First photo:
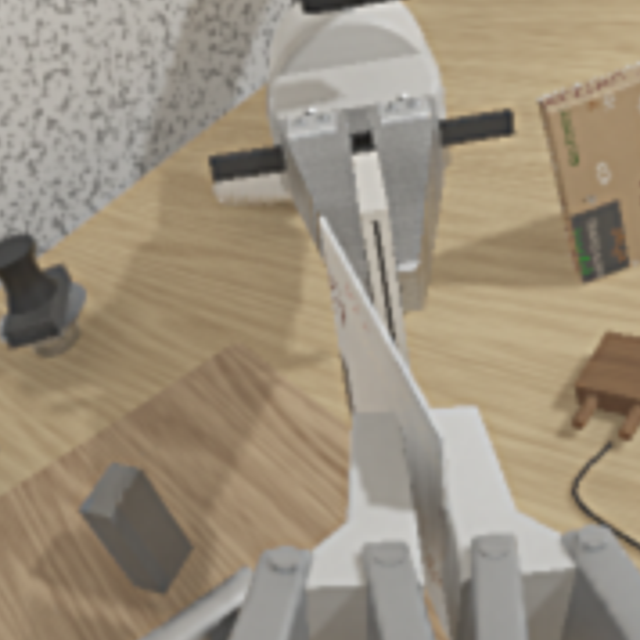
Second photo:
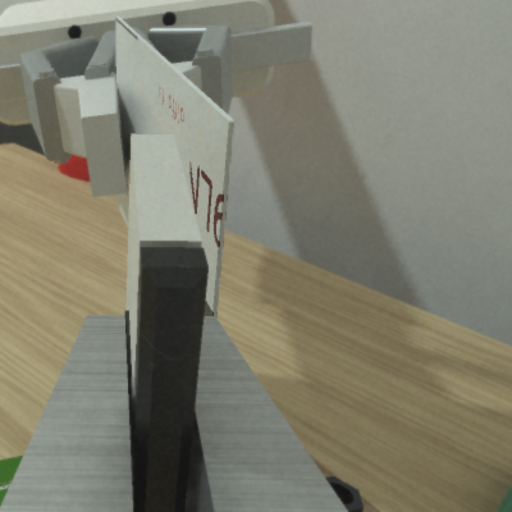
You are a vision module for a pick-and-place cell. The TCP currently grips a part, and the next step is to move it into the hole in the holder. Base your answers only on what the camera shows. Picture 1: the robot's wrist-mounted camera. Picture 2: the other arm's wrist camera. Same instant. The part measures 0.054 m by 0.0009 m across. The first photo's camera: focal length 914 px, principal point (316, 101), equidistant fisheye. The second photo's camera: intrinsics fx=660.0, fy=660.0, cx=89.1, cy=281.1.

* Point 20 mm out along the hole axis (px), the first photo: (397, 365)
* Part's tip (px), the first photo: (336, 318)
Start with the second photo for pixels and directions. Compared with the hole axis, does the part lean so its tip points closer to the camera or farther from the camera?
Farther
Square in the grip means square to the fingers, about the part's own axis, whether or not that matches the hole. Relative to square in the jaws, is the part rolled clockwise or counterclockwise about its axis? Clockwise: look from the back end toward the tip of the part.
Counterclockwise
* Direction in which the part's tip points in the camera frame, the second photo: [0.17, 0.52, -0.84]
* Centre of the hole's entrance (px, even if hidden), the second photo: (145, 301)
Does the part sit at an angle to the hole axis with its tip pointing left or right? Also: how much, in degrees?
Right, 11°
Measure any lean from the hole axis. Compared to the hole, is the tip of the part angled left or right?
Right.
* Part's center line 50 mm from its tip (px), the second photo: (148, 165)
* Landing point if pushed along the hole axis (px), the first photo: (335, 312)
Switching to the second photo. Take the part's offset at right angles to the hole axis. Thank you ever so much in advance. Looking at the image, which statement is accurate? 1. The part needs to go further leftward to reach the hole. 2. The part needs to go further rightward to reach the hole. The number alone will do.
1
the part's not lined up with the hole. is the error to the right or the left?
to the right
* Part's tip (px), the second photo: (218, 272)
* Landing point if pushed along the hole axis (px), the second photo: (221, 281)
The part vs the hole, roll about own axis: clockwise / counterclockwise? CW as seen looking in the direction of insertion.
Clockwise
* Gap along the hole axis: 3 mm
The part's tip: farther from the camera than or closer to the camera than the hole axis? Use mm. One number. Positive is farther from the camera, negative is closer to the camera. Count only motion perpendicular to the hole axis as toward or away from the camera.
-1
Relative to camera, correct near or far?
Far
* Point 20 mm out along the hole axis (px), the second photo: (140, 248)
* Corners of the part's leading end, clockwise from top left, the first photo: (320, 223), (323, 222), (350, 403), (347, 404)
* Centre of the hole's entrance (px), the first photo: (390, 318)
